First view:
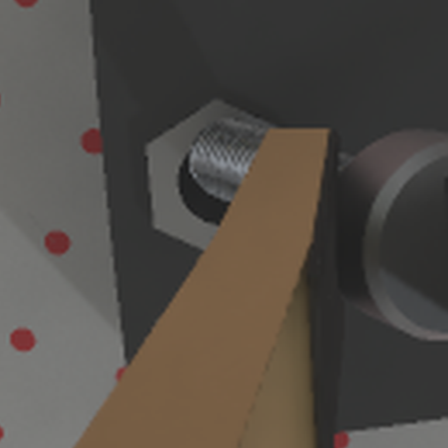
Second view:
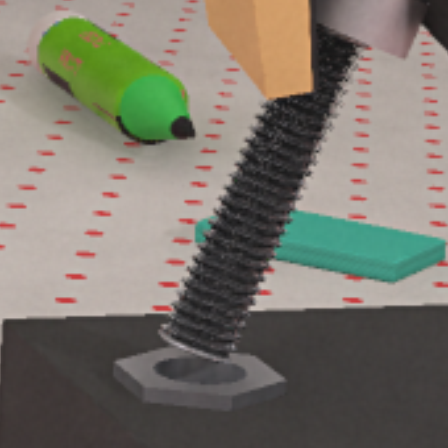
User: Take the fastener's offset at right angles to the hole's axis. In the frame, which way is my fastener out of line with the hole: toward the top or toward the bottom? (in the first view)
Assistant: top
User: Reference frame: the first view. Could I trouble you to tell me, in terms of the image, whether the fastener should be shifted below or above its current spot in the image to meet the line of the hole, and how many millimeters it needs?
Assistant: Below, 4 mm
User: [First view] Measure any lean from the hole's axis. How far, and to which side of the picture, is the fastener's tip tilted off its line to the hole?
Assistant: 20° to the left
